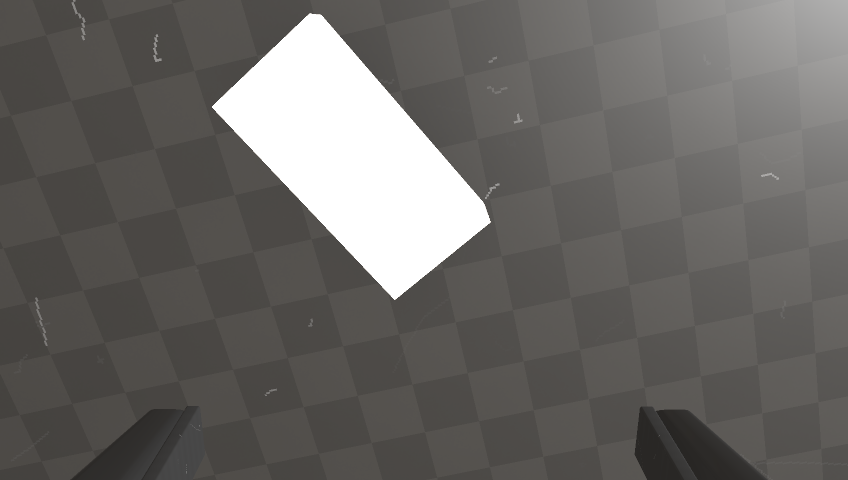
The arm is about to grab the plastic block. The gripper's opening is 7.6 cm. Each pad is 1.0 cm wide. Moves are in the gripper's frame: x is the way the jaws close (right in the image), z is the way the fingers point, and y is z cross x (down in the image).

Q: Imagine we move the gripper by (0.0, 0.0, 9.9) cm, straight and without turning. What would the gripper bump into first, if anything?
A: Nothing

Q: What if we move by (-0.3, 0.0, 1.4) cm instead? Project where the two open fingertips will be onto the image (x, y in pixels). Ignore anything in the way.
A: (211, 389) and (601, 390)

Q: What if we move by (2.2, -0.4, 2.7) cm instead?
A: (345, 340) and (702, 341)

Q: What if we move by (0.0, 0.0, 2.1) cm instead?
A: (233, 371) and (603, 371)
